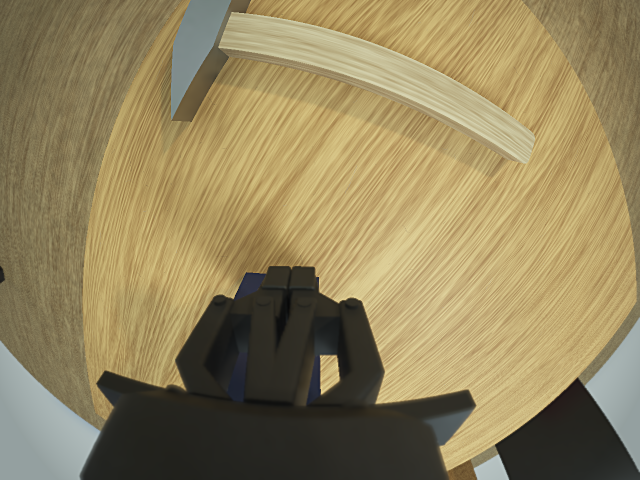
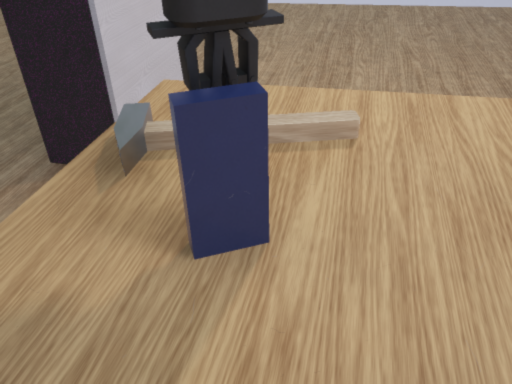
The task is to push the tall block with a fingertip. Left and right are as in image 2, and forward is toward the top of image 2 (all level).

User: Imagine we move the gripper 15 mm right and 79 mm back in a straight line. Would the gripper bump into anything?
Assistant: Yes.
